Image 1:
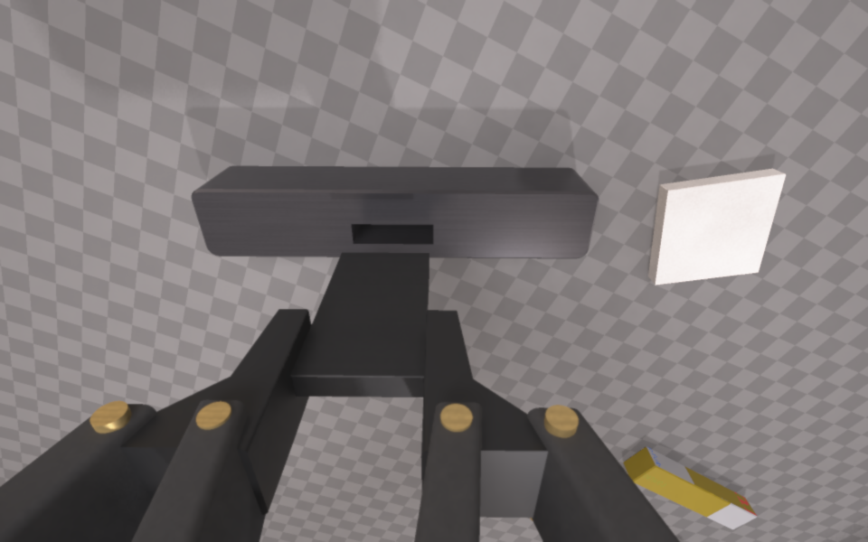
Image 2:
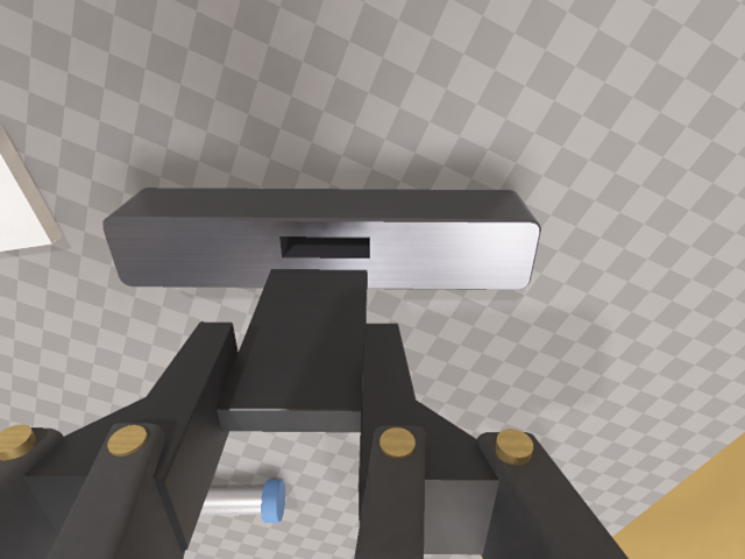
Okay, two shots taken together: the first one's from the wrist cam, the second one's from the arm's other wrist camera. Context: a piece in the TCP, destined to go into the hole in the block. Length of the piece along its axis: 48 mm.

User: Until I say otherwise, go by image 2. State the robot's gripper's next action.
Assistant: It's lined up and straight, so guide it straight in.
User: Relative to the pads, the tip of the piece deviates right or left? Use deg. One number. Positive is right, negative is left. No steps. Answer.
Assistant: 0
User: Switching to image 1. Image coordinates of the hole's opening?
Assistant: (392, 234)
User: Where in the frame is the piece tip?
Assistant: (386, 260)
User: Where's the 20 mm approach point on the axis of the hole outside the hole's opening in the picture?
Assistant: (386, 265)
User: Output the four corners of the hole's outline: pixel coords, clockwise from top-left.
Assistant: (351, 224), (433, 224), (433, 244), (353, 243)
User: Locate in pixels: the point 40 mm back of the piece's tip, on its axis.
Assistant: (365, 358)
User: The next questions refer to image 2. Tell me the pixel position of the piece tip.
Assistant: (319, 278)
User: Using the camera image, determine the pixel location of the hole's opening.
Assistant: (325, 247)
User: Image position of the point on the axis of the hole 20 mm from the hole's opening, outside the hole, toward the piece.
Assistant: (317, 283)
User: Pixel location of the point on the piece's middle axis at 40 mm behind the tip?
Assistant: (297, 388)
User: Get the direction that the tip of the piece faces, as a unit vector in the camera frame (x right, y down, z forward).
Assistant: [0.01, -0.52, 0.86]
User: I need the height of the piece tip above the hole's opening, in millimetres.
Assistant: 17.3 mm
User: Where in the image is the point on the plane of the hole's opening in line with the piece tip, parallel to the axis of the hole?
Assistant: (326, 247)
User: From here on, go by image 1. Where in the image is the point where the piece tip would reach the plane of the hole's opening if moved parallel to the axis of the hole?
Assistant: (391, 234)
